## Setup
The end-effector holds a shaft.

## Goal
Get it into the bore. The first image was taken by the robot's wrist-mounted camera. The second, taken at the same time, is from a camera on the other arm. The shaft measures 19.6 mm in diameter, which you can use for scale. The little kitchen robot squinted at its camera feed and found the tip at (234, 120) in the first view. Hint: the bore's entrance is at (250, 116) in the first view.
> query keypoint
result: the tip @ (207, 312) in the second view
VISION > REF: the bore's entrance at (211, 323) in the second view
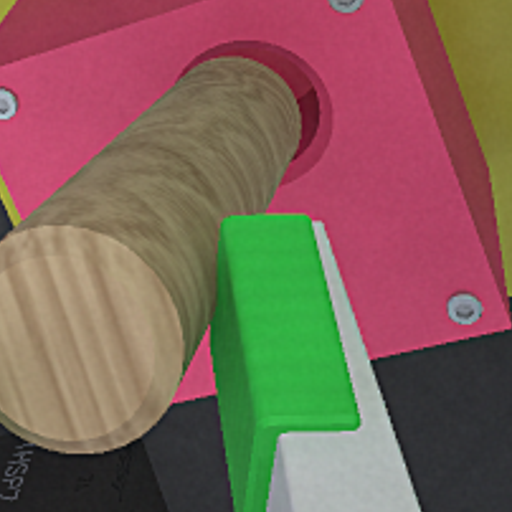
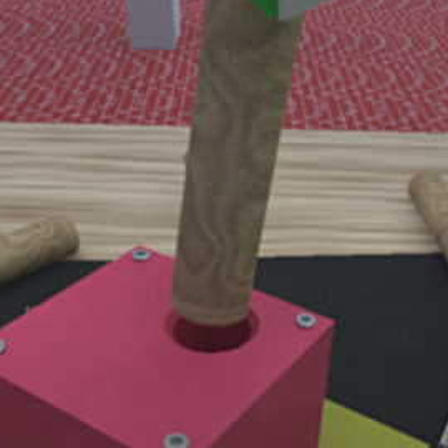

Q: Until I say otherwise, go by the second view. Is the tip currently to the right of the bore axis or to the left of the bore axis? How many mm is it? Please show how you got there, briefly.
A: Tip at (207, 312), bore at (211, 323)
Gap along the axis ≈ 2.1 mm
Pushed straight in, it lands at (207, 319)
Its miss has a component of 3.9 px to the left
Scale that way ≈ 3.96 px/mm
Offset = 3.9 / 3.96 = 1.0 mm
Answer: Left, 1.0 mm
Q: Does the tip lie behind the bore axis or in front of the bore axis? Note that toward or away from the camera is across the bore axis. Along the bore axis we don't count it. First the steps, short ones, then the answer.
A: The second view: tip at (207, 312), bore at (211, 323)
The first view: tip at (234, 120), bore at (250, 116)
Let g be the gap along the axis, d the offset away from the second view's camera, and s the offset to the right in the second view
s ≈ -1.0 mm
In the second view it looks 2.8 mm out along the axis: 0.81 g + 0.59 d = 2.8
In the first view it looks -2.0 mm across the axis (right is positive): -0.93 d + 0.36 s = -2.0
Solving: g = 2.2 mm, d = 1.8 mm
Answer: Behind
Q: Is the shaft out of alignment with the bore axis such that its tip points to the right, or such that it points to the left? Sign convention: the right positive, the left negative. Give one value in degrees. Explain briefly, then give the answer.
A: Tip at (207, 312)
50 mm back along its center line: (240, 103)
If it were straight, that would be at (202, 110)
The difference has a component of 38.8 px to the right
At about 4.8 px/mm, that's 38.8 / 4.8 = 8.1 mm
Its back end leans asin(8.1 / 50) = 9° that way, so its tip points to the left
Answer: -9
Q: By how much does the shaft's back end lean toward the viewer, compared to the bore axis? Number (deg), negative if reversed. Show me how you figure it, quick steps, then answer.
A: If it were straight, the shaft would be seen about 55° from end-on
It's seen about 64° from end-on
Its back end leans 64 - 55 = 9° away from the viewer, so its tip points toward the viewer
Answer: -9
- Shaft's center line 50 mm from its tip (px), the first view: (168, 207)
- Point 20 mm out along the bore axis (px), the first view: (236, 177)
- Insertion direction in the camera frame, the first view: [0.23, -0.34, 0.91]
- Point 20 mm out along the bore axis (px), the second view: (210, 253)
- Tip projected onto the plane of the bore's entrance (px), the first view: (236, 114)
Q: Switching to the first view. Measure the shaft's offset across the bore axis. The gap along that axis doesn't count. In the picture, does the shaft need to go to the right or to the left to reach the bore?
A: It needs to go to the right.
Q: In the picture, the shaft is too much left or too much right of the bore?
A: Too much left
